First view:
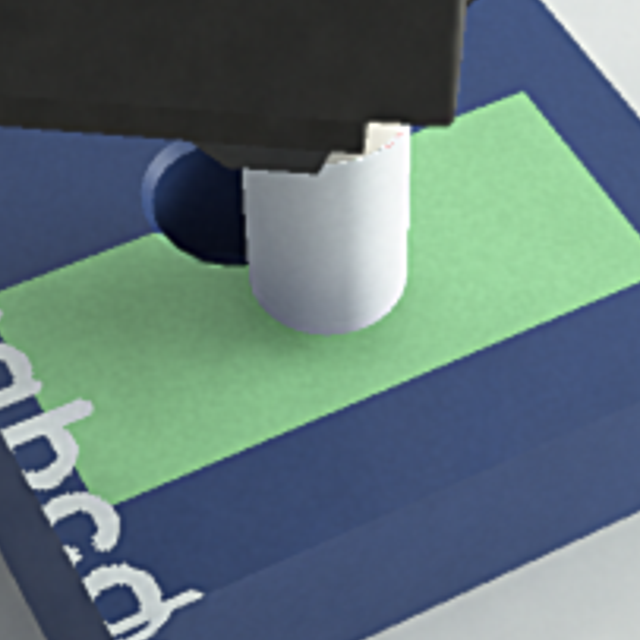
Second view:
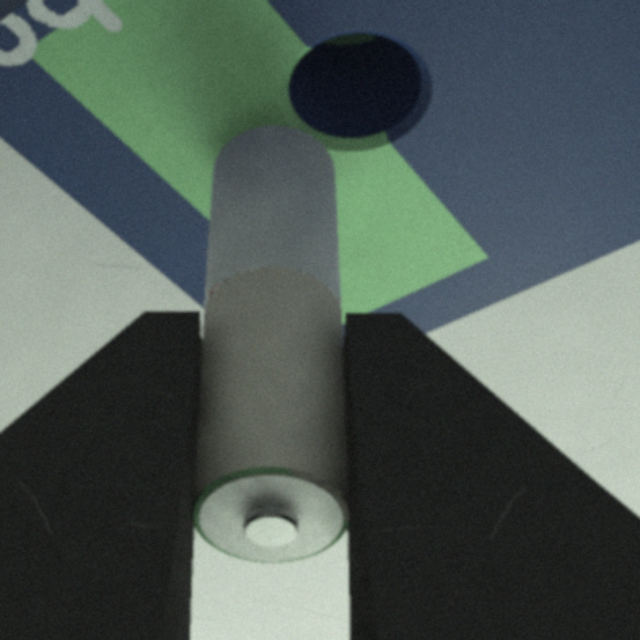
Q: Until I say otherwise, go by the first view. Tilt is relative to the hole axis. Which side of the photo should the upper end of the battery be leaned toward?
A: The right.

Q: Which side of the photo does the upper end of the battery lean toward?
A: The left.

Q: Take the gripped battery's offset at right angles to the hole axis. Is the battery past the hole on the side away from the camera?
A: No

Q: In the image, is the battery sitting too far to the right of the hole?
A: Yes

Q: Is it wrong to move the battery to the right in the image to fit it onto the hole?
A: Yes
